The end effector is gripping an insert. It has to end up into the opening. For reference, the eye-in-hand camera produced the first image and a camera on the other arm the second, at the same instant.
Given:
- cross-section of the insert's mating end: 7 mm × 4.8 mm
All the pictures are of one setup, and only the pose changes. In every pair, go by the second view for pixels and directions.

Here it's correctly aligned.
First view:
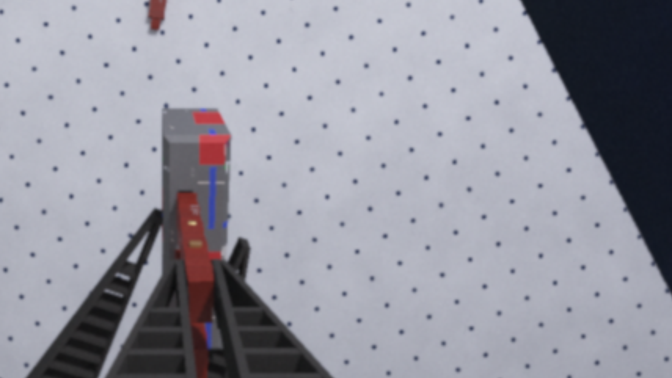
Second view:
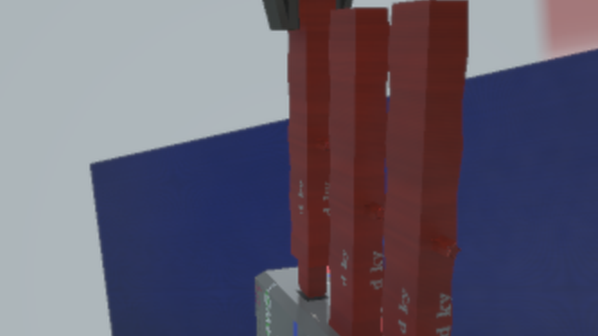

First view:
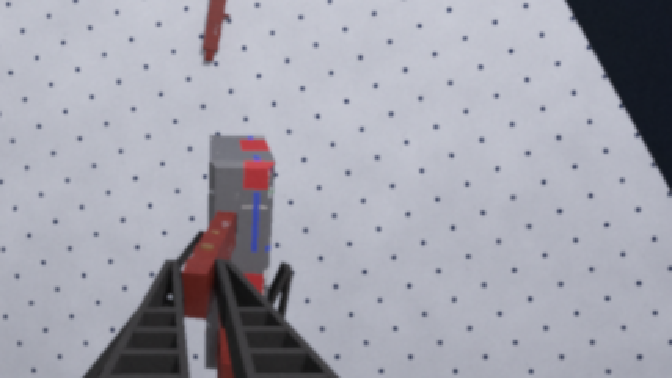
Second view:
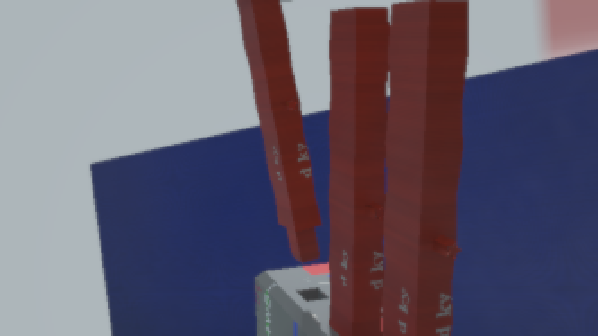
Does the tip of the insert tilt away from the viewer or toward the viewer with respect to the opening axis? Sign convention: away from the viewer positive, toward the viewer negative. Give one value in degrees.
-1

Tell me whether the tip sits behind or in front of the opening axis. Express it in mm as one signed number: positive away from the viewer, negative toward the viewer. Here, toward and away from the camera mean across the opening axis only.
2.8

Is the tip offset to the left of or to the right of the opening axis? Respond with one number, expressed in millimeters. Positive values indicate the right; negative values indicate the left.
-1.5
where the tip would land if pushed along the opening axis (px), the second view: (306, 290)
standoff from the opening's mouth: 8.3 mm

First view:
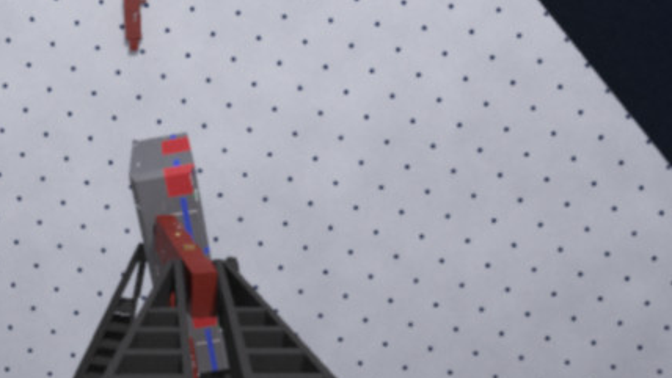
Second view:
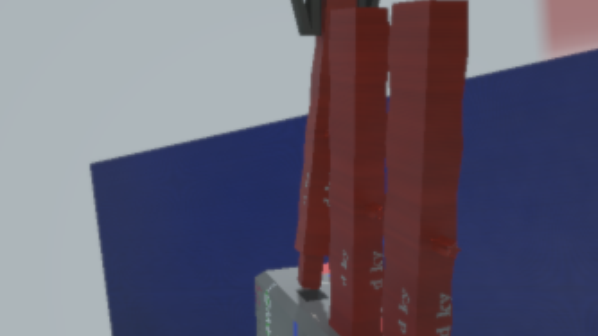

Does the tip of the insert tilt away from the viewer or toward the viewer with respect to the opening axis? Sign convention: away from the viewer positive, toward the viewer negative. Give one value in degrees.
-10

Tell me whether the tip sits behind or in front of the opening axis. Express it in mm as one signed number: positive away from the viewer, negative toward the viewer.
3.2

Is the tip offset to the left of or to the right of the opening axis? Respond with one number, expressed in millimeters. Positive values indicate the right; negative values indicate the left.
-1.0
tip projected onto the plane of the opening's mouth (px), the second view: (308, 290)
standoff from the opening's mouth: 0.9 mm

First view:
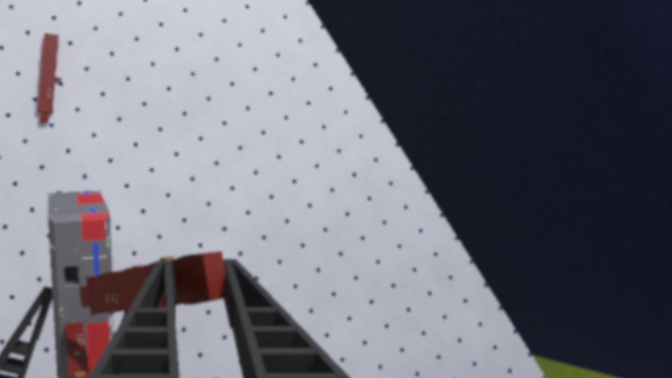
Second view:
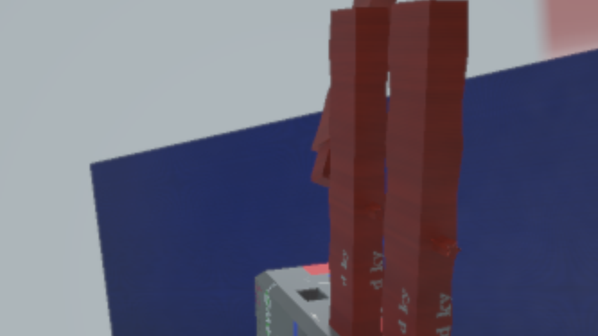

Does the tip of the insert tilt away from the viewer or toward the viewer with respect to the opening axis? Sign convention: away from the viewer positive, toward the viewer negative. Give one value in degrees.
-29

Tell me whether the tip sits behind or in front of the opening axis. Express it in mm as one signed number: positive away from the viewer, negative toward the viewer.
2.6

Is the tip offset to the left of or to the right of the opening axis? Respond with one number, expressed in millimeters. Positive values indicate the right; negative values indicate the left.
3.0
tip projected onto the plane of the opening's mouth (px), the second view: (325, 290)
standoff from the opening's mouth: 26.9 mm
